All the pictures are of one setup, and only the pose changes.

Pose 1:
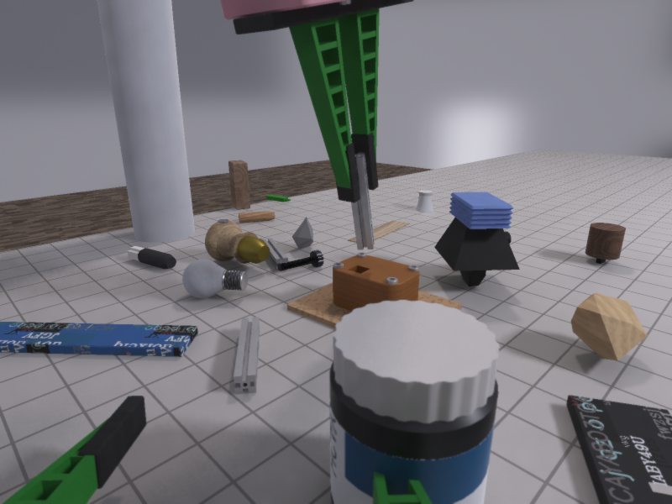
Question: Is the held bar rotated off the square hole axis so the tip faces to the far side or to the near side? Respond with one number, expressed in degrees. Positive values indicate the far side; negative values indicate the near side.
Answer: 11
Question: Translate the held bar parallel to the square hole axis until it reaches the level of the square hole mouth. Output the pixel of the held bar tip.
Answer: (365, 269)

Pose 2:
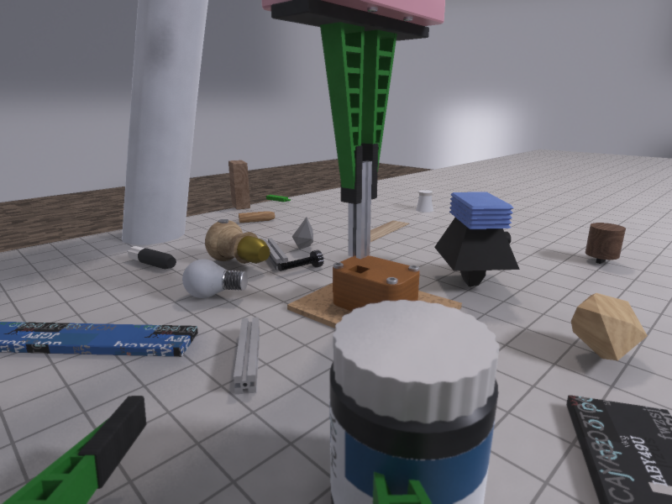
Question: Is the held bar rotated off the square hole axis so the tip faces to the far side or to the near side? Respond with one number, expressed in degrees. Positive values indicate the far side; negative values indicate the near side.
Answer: 0
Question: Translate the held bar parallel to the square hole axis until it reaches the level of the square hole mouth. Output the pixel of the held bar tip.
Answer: (358, 269)

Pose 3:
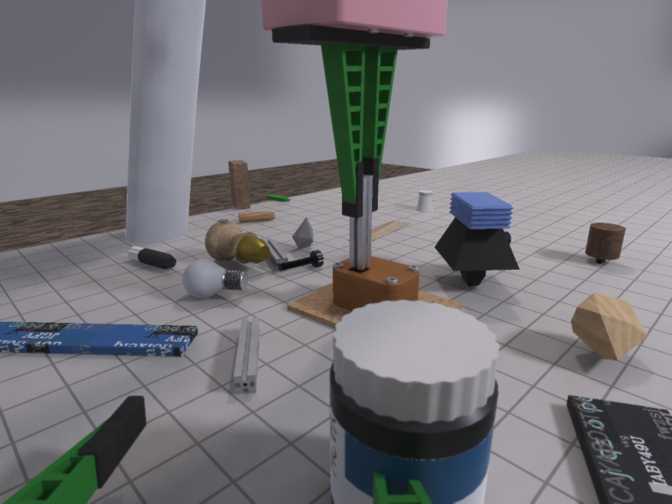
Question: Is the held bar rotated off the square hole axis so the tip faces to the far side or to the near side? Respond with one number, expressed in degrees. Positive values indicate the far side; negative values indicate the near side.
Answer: 3
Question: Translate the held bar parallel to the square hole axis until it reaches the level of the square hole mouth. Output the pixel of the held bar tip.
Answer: (360, 267)
